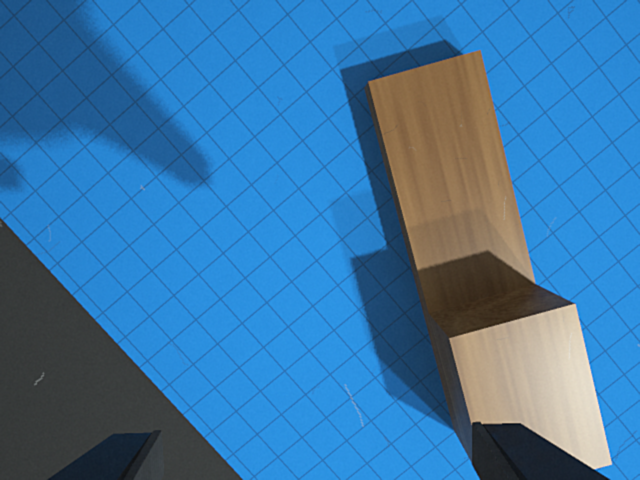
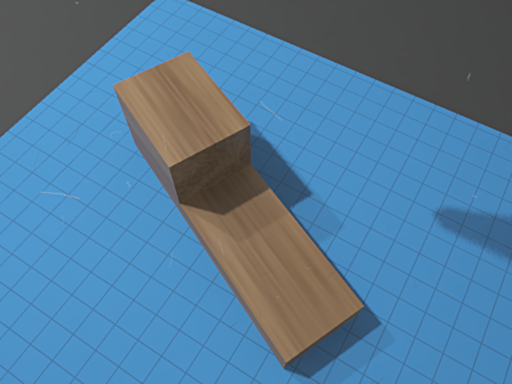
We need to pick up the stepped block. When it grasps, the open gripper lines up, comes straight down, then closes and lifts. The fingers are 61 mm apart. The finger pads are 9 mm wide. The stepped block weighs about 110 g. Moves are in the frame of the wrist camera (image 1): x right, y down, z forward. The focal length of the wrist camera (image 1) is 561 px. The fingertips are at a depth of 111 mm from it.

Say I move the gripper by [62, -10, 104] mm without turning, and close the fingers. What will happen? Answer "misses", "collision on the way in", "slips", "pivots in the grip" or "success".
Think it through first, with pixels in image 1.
Open fingertips: [401, 323] and [560, 319]
Their height above the table: 22 mm
Way in: clear.
The fingers overlap it by 28 mm from their tips.
Width at the pads: 45 mm
Once gripped, the pads press on it about 5° from head-on.
Weight: about 110 g
Center of mass: [486, 309], 5 mm horizontally from the middle of where it's gripped
The pads can hold that.
Answer: success

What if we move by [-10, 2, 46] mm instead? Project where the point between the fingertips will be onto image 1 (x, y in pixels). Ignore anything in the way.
[283, 394]
